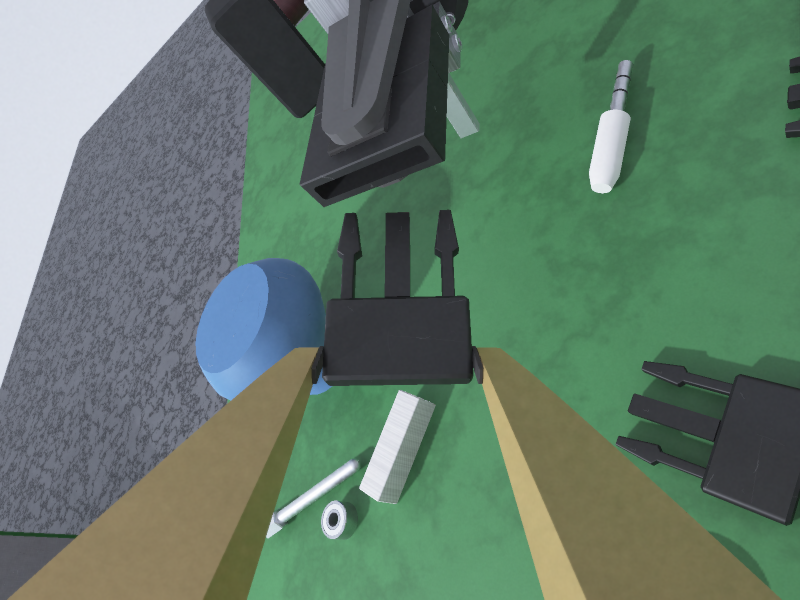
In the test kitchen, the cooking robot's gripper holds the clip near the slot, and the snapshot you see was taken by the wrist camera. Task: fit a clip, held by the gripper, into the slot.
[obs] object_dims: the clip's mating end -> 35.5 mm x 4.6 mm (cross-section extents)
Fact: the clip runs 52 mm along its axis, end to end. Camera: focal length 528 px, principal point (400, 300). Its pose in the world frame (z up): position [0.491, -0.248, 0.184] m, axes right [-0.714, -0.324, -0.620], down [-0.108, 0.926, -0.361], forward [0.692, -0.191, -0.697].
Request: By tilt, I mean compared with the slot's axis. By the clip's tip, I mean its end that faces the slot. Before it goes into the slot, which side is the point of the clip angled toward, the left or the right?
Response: It's angled toward the left.
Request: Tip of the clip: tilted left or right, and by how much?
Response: Left by 4°
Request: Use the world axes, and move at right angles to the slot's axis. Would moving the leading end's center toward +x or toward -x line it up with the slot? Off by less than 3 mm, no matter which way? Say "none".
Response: none
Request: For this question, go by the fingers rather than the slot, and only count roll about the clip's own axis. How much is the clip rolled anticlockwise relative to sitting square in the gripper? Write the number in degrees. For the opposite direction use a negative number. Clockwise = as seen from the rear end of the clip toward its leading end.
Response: 3
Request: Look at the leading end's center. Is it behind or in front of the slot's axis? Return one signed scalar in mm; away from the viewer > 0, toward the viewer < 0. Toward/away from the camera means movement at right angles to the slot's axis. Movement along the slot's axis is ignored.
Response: 13.0
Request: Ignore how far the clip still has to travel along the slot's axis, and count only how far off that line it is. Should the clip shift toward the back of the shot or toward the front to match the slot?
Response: Toward the front
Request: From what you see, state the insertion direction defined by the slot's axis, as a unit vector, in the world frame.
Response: [0.39, -0.92, -0.08]
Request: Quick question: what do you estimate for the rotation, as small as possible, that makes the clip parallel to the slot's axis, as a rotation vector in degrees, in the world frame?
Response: [6, 3, 1]
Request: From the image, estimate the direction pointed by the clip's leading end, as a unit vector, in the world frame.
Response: [0.38, -0.92, 0.04]
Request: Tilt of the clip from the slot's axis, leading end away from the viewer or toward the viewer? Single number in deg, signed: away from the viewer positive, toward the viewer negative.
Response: -5
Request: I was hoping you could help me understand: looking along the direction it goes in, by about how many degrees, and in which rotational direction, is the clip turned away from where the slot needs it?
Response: 29° clockwise
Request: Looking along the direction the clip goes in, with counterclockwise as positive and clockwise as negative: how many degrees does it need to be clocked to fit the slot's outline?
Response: 29°
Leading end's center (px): (398, 215)
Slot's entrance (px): (369, 174)
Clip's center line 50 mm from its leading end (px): (397, 376)
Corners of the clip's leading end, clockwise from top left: (344, 212), (451, 209), (450, 218), (346, 221)
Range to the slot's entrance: 15.4 cm
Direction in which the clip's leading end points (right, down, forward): [0.00, -0.91, 0.41]
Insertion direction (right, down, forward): [0.07, -0.86, 0.50]
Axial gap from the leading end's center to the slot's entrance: 3.0 mm
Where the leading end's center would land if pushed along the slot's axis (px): (398, 207)
